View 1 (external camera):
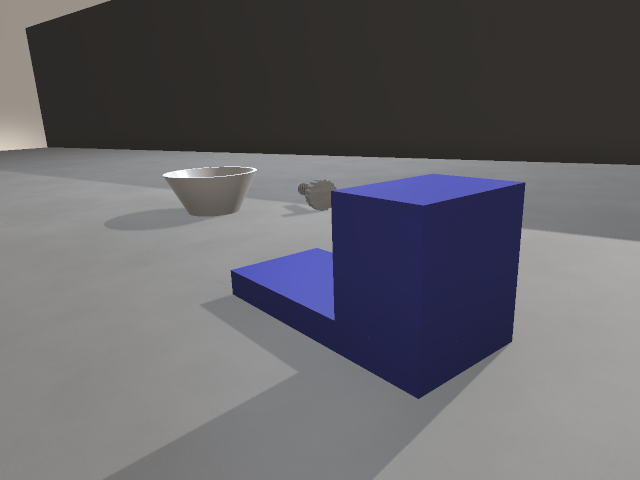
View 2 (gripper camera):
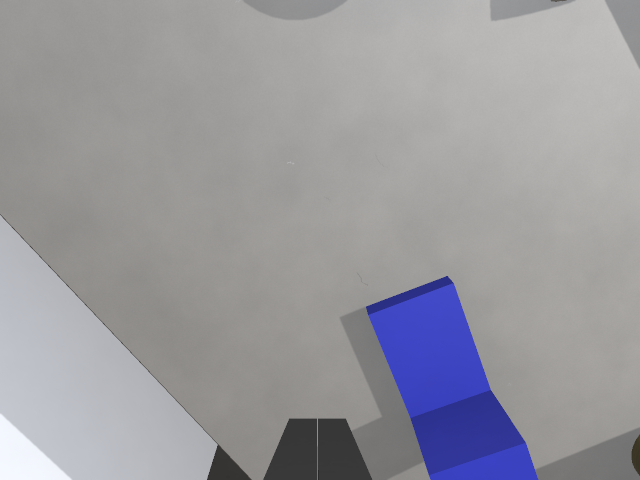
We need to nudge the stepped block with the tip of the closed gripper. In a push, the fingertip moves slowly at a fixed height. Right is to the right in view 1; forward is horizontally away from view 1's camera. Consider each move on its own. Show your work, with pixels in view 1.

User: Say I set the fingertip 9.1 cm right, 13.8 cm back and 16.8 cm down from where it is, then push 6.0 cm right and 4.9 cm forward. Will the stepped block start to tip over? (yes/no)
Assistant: Center of mass: [390, 277]
Path: [329, 378] to [481, 304]
The push is 1.2 cm up, and the edge of the base is 3.1 cm past the center of mass.
Tipping takes table friction over about 2.6, and most tables have less.
Answer: no

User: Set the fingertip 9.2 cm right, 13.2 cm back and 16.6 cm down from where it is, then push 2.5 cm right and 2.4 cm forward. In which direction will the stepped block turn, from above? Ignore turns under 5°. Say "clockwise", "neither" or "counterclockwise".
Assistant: Center of mass: [390, 277]
Path: [332, 363] to [403, 325]
Looking along the push, its line passes 1.7 cm right of the center of mass.
Pushing on the right turns it counterclockwise.
Answer: counterclockwise

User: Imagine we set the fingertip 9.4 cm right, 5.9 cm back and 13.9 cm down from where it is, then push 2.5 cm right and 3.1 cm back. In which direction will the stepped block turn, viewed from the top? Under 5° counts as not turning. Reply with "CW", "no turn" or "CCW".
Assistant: Center of mass: [390, 277]
Path: [329, 219] to [398, 235]
Looking along the push, its line passes 0.1 cm right of the center of mass.
That leaves almost no lever to turn it.
Answer: no turn

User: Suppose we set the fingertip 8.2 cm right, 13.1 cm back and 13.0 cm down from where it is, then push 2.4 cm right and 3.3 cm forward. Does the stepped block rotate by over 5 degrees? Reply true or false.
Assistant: Center of mass: [390, 277]
Path: [292, 246] to [365, 217]
Looking along the push, its line passes 0.1 cm left of the center of mass.
That leaves almost no lever to turn it.
Answer: false
